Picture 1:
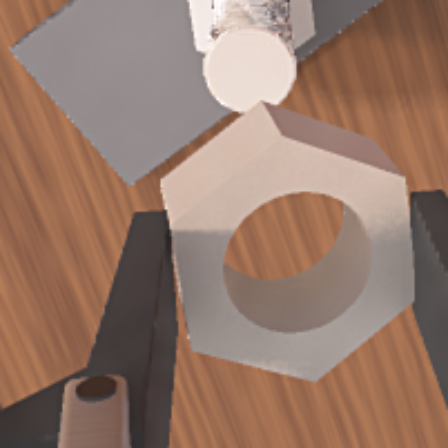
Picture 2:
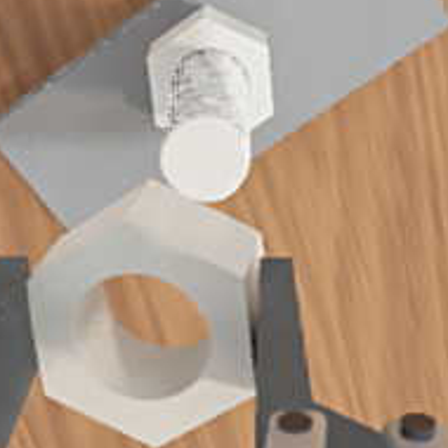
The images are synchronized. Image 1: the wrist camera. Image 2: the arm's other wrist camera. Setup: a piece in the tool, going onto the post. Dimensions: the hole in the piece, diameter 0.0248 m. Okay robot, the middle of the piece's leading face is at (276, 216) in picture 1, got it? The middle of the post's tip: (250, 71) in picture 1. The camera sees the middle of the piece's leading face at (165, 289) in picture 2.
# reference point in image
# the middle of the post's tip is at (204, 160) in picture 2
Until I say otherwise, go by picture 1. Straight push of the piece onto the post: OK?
No. Swing the piece's rear end 9° left, pivoting on its leading end. Shift the piece 5 mm left and 3 mm closer to the camera. Then guide it straight on.
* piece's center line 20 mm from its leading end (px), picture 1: (298, 262)
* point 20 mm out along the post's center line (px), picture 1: (250, 93)
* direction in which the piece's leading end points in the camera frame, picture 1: [-0.27, -0.24, 0.93]
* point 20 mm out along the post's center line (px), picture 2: (202, 187)
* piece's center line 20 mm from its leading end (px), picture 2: (140, 337)
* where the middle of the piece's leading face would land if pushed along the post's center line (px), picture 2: (185, 148)
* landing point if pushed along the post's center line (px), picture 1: (270, 83)
